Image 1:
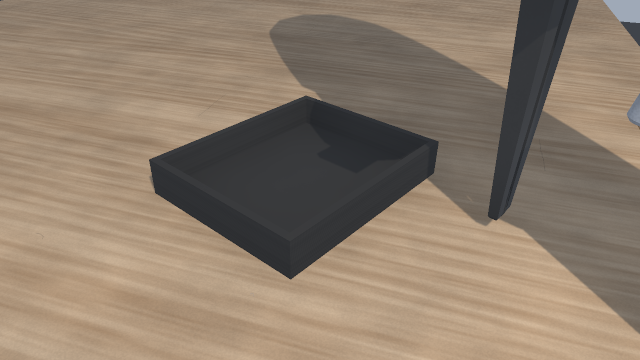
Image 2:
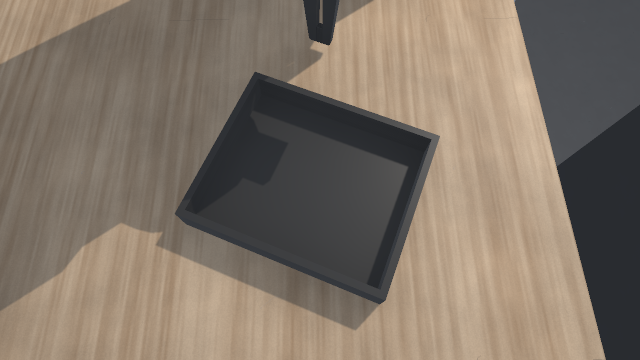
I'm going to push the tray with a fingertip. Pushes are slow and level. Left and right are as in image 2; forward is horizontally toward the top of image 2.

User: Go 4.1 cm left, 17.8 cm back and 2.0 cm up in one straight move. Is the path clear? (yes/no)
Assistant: no
